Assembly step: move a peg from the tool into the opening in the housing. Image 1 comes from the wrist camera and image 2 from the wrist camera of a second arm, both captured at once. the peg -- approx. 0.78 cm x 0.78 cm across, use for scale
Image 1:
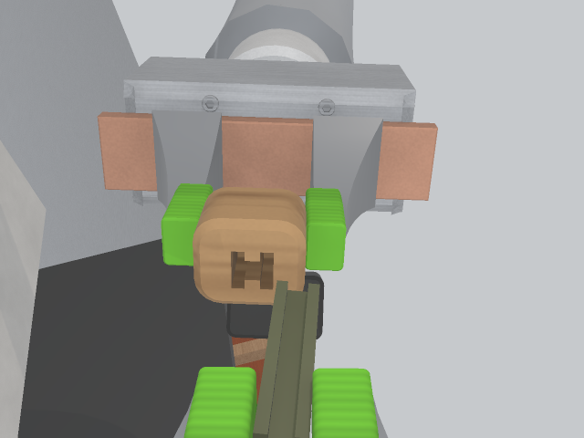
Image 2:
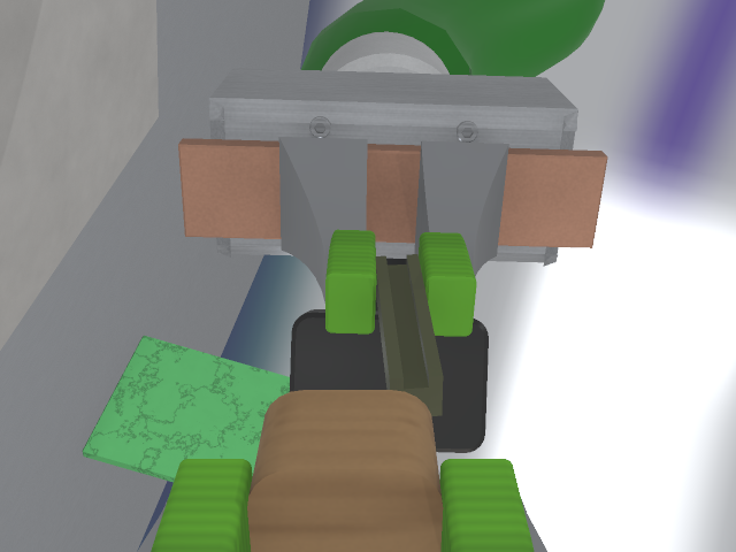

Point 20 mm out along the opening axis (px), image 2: [355, 360]
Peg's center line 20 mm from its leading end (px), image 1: [288, 380]
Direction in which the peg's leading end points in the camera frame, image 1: [0.08, -0.54, 0.84]
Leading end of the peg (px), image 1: [297, 298]
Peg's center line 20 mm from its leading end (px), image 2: [403, 317]
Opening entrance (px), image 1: [252, 270]
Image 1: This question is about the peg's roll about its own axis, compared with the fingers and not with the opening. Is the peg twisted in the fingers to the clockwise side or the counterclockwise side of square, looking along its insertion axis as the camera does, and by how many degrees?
the clockwise side, 3 degrees
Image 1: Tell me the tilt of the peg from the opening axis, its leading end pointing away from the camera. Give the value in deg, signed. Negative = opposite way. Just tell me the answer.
-8
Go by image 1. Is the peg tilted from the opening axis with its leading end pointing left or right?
Right
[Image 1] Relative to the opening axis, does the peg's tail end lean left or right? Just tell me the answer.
Left
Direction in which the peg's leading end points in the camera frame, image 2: [0.06, 0.55, -0.83]
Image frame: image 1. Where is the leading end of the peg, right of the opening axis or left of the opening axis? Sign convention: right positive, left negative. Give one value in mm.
9.0
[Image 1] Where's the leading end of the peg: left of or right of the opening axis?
Right
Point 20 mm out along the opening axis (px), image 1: [243, 329]
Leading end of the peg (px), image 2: [416, 397]
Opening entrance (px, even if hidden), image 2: [353, 438]
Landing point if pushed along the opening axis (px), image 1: [297, 272]
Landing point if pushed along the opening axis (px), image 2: [420, 437]
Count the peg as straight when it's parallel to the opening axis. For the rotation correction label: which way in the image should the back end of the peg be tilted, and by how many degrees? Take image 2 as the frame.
Right, 3°
